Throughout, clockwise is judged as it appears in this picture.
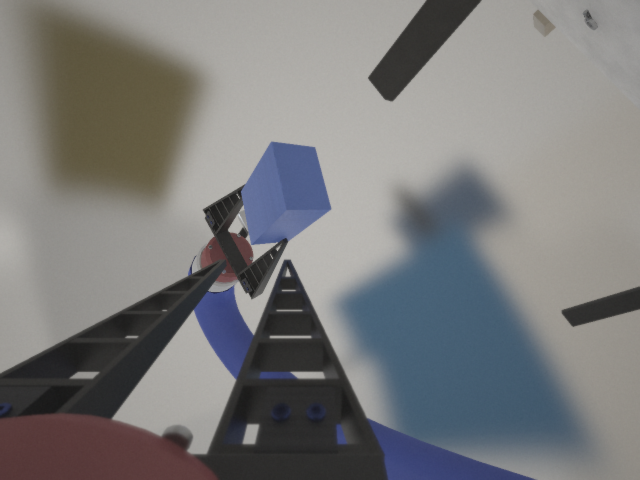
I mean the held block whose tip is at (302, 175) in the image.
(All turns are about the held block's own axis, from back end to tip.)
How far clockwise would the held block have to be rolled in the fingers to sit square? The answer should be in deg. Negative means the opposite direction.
-18.5

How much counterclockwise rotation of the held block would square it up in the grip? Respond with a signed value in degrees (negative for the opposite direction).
18.5

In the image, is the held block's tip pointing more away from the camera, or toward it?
Toward
